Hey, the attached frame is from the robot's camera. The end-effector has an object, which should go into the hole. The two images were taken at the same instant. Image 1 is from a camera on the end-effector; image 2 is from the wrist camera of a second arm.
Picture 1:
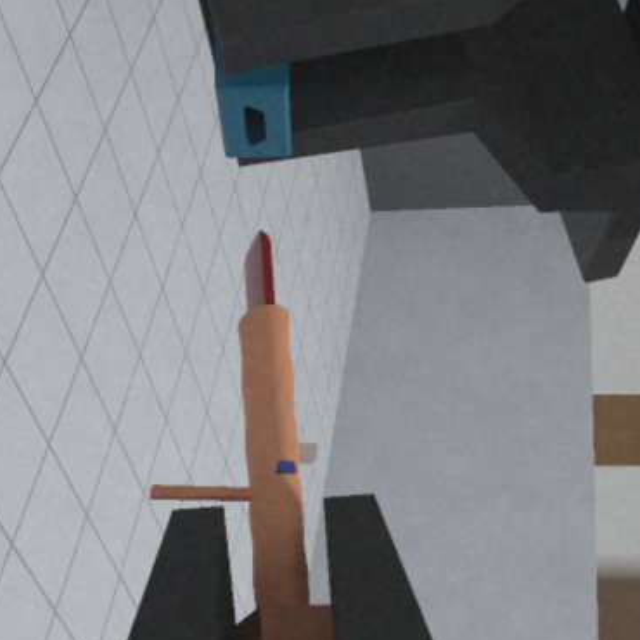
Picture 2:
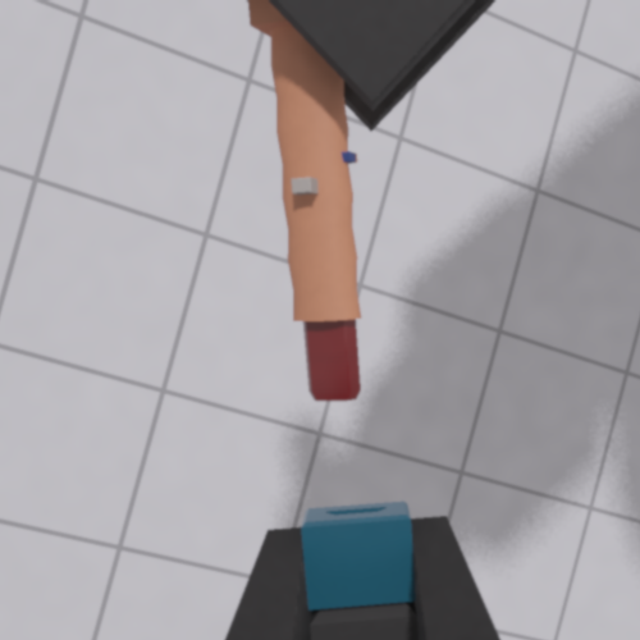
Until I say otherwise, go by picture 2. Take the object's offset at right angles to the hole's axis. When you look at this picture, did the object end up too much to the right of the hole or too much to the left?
left
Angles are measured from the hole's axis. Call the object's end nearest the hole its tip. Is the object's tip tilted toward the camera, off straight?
No.
